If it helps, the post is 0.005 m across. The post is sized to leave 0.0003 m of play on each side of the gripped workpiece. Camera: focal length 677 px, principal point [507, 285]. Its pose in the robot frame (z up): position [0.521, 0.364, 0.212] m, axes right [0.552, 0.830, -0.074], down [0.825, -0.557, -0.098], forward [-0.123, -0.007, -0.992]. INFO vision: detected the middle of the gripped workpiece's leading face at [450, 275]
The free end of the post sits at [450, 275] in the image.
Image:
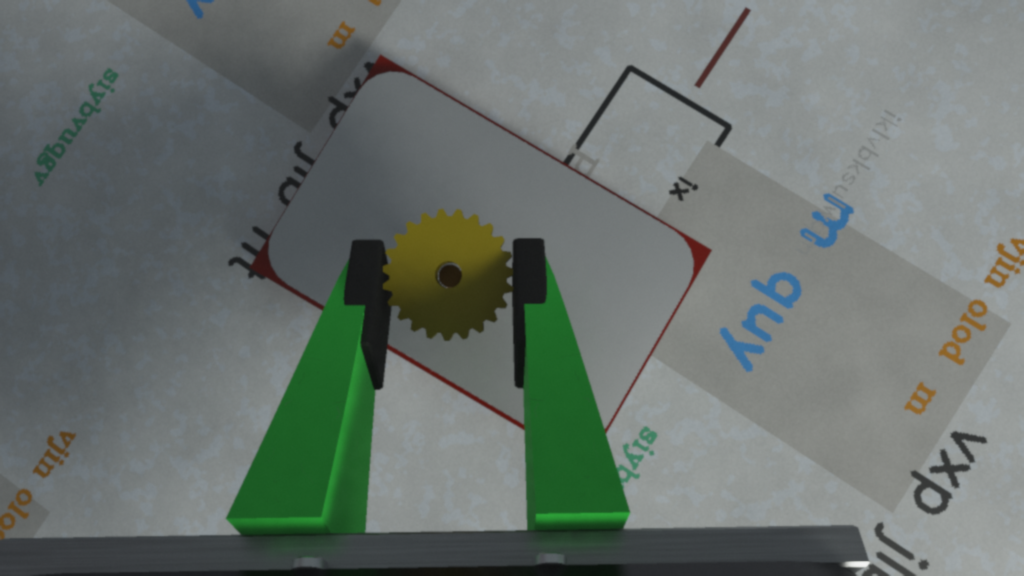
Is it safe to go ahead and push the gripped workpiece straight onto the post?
Yes. It's lined up and straight, so push it straight on.
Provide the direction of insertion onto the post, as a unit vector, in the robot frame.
[-0.10, -0.05, -0.99]
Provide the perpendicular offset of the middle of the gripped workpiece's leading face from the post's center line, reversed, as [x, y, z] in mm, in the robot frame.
[-0.1, -0.1, 0.0]
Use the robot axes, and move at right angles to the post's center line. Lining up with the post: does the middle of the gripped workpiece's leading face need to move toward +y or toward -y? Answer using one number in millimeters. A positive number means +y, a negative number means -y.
-0.1
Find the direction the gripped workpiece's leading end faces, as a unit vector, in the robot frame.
[-0.12, -0.03, -0.99]
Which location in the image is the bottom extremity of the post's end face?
[450, 287]
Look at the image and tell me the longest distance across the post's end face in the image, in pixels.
23 px
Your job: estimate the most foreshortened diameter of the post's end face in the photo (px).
23 px
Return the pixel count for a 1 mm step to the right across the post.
4.7
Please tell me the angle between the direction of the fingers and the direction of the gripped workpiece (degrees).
54°
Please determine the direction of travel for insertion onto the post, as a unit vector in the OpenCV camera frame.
[-0.02, 0.04, 1.00]
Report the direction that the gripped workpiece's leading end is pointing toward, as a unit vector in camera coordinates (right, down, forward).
[-0.02, 0.02, 1.00]
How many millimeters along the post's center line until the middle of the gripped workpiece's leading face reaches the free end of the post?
Unclear when looking along the axis: probably 0 to 7 mm. A look from the side would settle it.
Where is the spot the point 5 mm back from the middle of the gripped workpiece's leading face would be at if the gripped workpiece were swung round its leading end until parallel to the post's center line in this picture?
[449, 274]
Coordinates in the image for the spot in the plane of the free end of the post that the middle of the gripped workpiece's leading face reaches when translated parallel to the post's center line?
[450, 275]
